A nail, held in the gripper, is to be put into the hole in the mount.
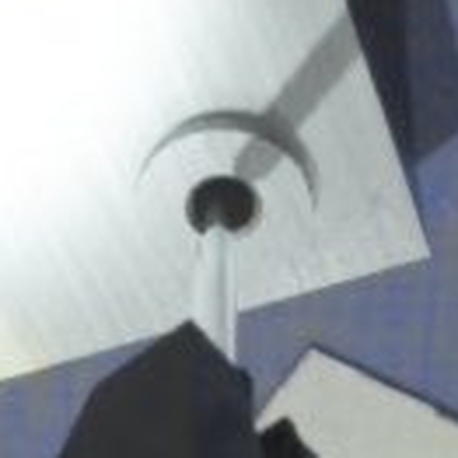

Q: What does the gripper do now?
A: Swing the nail's back end 7.9° away from the camera, pivoting on its tip. Then slide it straight in.
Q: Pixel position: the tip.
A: (218,223)
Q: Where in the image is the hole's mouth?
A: (223,208)
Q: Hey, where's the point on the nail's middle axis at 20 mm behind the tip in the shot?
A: (215,317)
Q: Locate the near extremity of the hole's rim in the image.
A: (225,180)
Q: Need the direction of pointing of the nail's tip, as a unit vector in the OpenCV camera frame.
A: [-0.05, -0.52, 0.85]
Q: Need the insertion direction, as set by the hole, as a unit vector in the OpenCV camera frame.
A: [-0.03, -0.64, 0.77]
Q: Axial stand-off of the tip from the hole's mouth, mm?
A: 4.3 mm
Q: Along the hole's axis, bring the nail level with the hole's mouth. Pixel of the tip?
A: (219,201)
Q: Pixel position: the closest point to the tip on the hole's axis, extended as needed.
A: (222,231)
